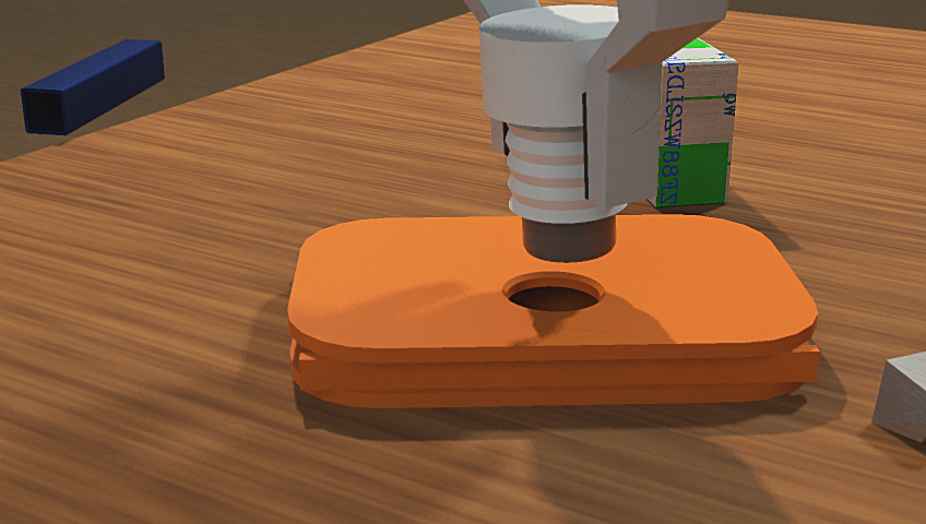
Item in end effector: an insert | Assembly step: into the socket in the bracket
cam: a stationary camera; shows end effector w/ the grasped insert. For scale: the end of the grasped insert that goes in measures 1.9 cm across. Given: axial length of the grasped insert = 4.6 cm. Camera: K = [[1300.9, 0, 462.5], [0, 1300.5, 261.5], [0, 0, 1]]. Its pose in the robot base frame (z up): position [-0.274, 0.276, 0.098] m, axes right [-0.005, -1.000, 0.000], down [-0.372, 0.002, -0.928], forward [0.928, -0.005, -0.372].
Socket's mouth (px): [553, 290]
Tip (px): [569, 245]
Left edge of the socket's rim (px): [506, 289]
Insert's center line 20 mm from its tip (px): [566, 152]
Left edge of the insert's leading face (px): [525, 246]
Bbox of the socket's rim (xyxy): [506, 273, 600, 309]
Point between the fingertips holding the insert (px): [569, 170]
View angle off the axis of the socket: 67°
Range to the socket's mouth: 26.8 cm
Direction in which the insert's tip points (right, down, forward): [0.06, 0.92, 0.38]
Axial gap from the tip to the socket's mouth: 9 mm
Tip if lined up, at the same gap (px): [554, 248]
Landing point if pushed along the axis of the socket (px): [568, 288]
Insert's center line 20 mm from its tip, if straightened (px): [572, 151]

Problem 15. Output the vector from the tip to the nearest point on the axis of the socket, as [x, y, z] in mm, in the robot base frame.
[-1.4, 3.1, 0.0]

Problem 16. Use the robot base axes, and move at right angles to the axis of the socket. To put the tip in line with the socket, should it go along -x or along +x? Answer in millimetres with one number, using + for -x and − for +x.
1

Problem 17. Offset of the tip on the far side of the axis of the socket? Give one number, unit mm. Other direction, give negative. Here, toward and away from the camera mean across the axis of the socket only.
2

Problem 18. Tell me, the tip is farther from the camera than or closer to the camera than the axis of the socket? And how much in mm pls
2 mm farther

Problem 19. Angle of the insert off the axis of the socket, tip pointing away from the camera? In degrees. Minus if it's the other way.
1

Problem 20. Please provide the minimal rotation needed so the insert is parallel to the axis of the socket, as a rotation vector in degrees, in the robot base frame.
[4, 1, 0]

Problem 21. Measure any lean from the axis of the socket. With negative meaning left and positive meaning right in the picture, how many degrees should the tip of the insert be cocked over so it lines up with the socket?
-3°
